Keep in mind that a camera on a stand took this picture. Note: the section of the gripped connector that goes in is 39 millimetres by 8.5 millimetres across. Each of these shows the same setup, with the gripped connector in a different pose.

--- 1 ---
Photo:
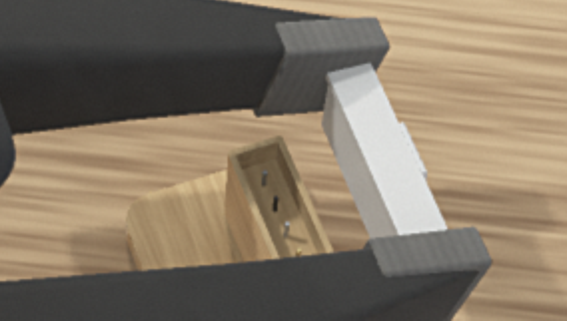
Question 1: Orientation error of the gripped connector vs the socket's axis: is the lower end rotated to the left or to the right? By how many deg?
left, 1 degree
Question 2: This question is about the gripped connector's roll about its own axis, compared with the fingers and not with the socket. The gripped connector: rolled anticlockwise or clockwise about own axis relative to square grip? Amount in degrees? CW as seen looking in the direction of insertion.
0 degrees
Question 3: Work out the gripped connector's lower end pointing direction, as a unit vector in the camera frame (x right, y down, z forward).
[-0.01, 0.66, 0.75]
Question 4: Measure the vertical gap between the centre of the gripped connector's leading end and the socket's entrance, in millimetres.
2 mm

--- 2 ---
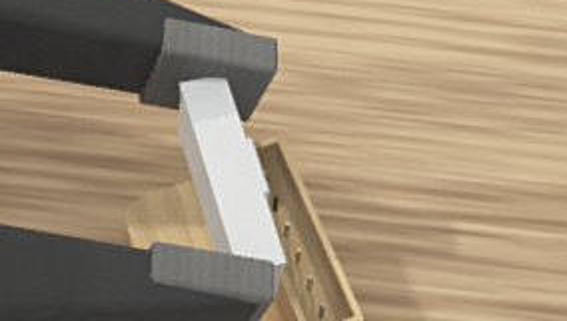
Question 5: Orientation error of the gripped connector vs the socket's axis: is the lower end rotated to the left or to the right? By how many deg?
left, 2 degrees
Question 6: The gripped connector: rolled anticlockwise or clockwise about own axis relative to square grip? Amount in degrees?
anticlockwise, 18 degrees
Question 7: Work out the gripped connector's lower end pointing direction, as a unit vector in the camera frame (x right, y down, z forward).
[-0.01, 0.60, 0.80]
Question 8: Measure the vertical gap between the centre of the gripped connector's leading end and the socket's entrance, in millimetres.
3 mm
